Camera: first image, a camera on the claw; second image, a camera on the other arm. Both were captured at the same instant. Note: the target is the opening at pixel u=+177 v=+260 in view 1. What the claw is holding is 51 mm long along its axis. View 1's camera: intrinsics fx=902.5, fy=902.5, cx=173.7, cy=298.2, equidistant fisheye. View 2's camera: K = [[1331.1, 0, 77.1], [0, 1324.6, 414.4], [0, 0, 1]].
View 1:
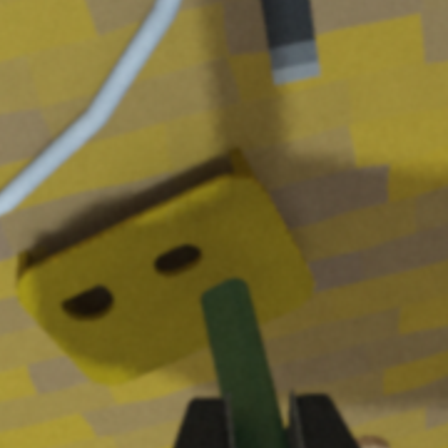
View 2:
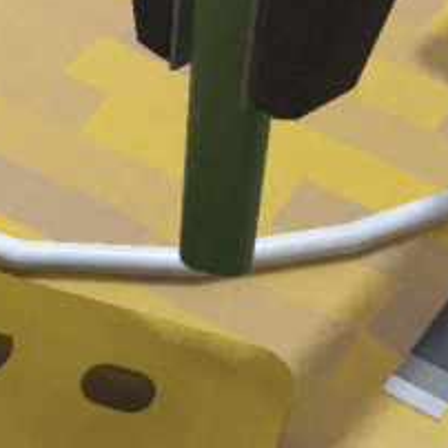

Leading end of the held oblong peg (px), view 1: (224, 294)
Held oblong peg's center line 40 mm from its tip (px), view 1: (258, 439)
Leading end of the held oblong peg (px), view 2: (215, 256)
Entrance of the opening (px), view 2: (118, 387)
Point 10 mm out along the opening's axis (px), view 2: (118, 351)
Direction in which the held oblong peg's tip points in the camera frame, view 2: [0.02, 0.57, 0.82]
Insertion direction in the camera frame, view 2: [0.02, 0.57, 0.82]
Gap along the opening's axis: 27.5 mm
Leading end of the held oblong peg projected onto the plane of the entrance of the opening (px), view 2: (205, 366)
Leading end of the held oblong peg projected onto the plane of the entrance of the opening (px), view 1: (205, 216)

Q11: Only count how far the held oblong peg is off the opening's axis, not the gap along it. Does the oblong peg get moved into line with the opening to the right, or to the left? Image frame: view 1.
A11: left

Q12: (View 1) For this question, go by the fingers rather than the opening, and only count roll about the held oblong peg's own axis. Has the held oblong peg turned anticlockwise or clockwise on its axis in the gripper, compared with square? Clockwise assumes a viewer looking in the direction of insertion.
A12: Anticlockwise

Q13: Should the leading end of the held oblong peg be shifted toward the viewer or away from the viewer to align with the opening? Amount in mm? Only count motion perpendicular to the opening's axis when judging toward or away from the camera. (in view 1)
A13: Away, 12.2 mm

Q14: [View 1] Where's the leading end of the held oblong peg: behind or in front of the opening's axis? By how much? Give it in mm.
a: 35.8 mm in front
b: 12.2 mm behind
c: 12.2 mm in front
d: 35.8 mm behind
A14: c
